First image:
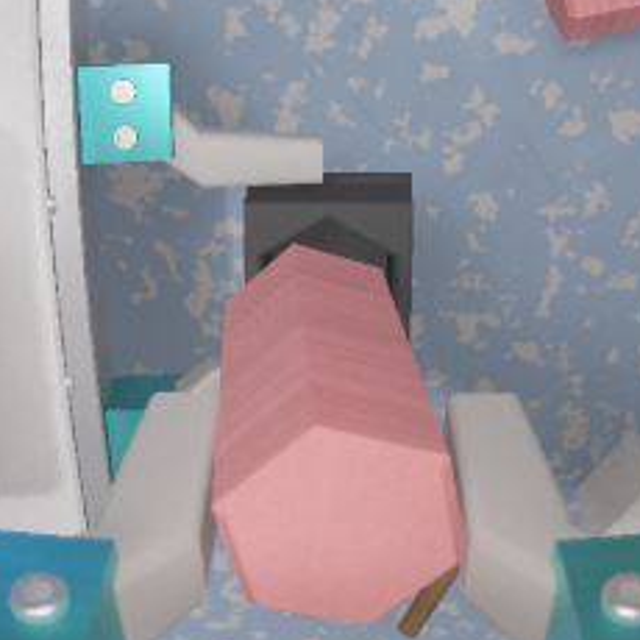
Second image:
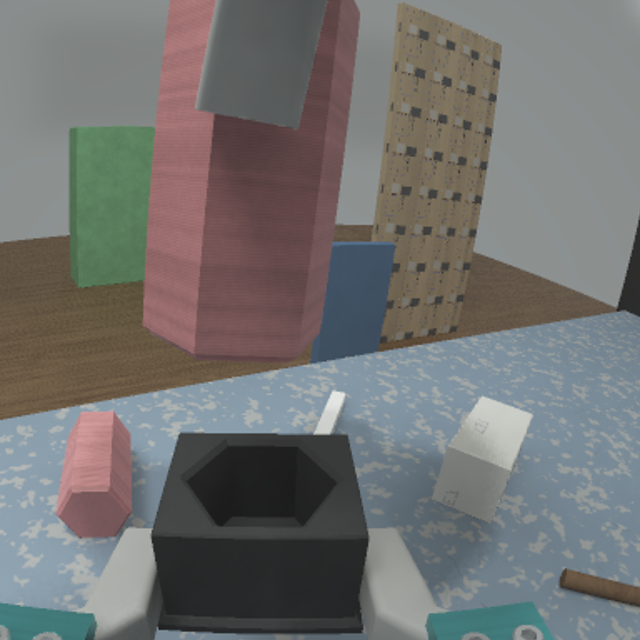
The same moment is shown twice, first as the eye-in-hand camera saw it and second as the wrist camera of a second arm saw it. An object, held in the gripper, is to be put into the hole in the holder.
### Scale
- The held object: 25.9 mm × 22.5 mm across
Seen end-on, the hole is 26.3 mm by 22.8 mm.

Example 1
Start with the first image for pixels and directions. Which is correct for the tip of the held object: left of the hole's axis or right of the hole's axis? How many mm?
2.2 mm left
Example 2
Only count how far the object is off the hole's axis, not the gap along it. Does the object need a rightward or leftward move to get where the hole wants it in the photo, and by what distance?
Rightward, 2.2 mm
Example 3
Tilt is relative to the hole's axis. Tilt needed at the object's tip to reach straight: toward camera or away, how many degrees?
Away, 6°
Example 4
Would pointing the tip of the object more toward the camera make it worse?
Yes
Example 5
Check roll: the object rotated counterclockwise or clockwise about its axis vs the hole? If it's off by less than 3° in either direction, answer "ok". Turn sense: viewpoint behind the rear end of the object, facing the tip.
counterclockwise
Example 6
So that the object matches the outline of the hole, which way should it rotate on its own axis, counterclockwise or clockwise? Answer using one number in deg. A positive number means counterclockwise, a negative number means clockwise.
-12
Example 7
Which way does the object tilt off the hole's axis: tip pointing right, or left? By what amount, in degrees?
5° left
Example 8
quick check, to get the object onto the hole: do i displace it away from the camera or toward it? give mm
away from the camera, 3.9 mm
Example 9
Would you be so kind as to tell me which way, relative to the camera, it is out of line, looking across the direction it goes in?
Toward the camera
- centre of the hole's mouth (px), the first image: [328, 295]
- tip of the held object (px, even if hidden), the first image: [312, 322]
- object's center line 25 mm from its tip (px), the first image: [325, 410]
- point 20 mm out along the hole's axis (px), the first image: [326, 333]
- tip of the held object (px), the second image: [232, 336]
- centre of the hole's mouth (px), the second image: [261, 478]
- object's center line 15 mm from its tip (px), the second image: [242, 233]
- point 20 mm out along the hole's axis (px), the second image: [261, 373]
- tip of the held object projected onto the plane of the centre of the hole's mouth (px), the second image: [237, 485]
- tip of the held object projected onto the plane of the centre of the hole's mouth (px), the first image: [316, 273]
